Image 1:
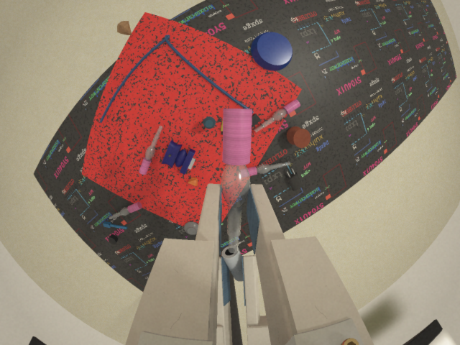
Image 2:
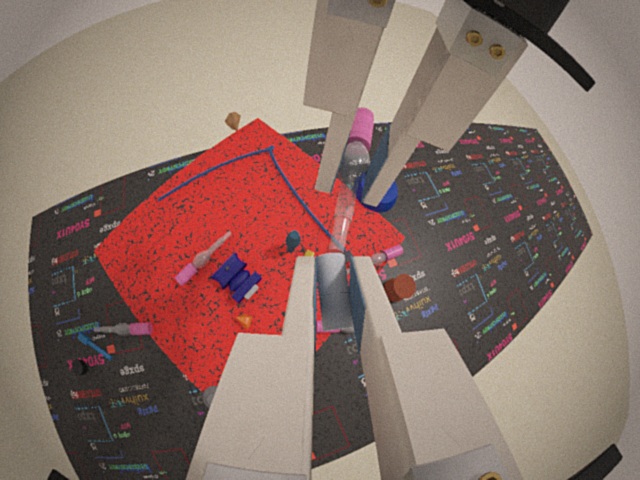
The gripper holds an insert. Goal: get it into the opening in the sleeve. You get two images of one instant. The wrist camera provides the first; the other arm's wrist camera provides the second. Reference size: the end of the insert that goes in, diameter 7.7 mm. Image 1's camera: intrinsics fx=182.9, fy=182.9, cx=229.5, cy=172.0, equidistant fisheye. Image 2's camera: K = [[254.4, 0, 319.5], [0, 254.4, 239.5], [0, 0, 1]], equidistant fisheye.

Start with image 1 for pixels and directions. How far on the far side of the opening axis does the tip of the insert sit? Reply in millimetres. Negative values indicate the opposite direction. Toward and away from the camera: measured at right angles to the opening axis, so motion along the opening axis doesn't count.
-2.1
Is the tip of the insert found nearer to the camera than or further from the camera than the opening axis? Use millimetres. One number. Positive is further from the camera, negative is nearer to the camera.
-2.1
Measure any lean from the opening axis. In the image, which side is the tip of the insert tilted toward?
Left
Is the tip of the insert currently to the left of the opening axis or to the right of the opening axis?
Right
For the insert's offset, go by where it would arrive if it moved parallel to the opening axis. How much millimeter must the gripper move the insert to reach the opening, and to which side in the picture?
2.9 mm to the left
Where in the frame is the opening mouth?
(229, 251)
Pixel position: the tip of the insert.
(233, 250)
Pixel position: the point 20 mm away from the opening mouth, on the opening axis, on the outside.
(221, 234)
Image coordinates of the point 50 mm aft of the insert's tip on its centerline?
(235, 196)
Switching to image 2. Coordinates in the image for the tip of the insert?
(335, 251)
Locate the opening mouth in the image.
(329, 257)
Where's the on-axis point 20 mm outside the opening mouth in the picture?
(324, 220)
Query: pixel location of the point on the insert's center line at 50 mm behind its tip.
(351, 174)
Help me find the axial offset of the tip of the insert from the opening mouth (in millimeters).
2.2 mm
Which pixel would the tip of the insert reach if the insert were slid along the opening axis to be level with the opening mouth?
(336, 256)
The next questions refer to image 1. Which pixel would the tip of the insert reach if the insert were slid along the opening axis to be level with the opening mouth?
(233, 251)
